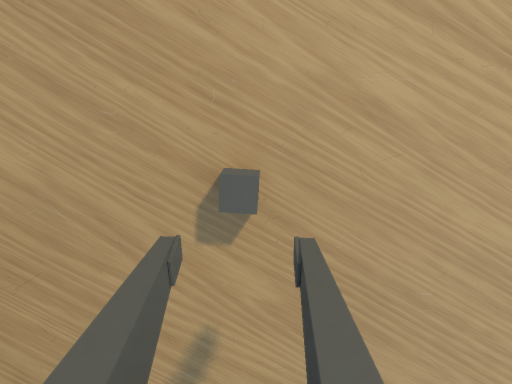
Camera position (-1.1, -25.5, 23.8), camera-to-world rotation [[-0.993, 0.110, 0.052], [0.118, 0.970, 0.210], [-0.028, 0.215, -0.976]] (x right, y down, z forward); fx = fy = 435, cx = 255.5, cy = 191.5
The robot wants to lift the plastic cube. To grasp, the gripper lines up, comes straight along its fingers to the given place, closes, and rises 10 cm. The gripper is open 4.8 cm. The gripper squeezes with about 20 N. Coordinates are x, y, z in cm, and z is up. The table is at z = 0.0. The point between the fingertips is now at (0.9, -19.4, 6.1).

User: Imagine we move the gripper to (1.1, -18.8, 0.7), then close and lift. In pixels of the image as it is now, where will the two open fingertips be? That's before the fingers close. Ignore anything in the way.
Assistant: (198, 224) and (285, 224)

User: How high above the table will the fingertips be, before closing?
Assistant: 0.7 cm

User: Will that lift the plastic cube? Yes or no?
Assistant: No

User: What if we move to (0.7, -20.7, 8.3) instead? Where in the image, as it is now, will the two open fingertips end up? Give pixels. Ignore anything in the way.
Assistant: (170, 233) and (298, 235)

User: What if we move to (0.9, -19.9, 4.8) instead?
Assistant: (185, 226) and (290, 227)

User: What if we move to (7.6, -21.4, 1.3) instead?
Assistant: (71, 194) and (159, 194)

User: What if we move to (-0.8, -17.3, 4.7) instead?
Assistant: (228, 274) and (331, 275)
